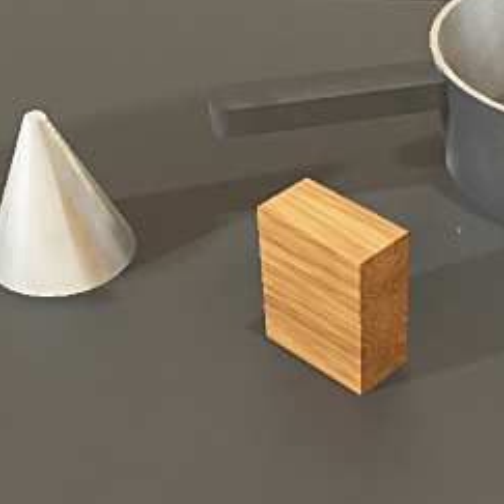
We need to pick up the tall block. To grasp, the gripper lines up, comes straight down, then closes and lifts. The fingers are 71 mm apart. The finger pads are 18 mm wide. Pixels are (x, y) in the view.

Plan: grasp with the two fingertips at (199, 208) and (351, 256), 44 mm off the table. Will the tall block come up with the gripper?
No
